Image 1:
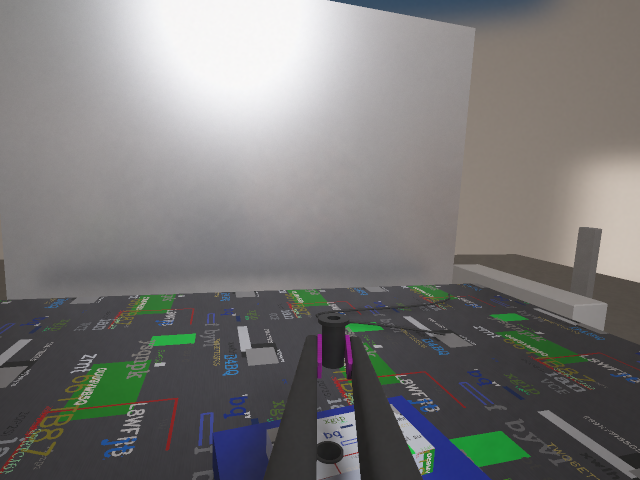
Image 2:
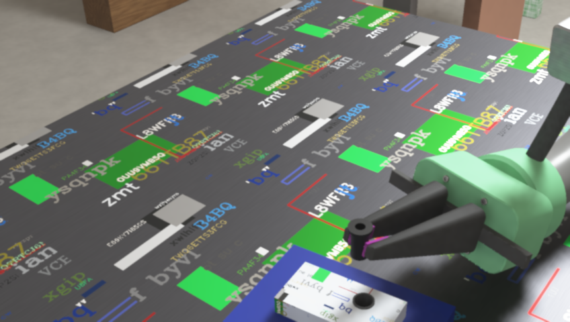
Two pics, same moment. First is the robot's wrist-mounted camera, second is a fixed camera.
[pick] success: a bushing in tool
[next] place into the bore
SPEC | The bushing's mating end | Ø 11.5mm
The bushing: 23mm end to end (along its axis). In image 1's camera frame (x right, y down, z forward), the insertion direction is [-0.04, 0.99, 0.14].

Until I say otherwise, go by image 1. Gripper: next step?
Shift the bushing 5.5 mm toward the viewer. Then guide it straight in.
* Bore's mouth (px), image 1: (328, 451)
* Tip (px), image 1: (332, 363)
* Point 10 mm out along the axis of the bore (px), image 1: (329, 432)
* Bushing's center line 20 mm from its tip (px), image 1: (333, 324)
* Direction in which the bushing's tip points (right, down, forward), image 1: [-0.02, 0.99, 0.10]
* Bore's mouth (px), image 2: (363, 300)
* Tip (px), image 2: (359, 254)
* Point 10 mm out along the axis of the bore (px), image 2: (364, 289)
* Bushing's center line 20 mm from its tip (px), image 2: (360, 230)
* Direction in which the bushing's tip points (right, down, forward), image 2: [0.04, 0.81, 0.59]
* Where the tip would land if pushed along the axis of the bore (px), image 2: (357, 303)
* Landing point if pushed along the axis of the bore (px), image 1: (328, 443)
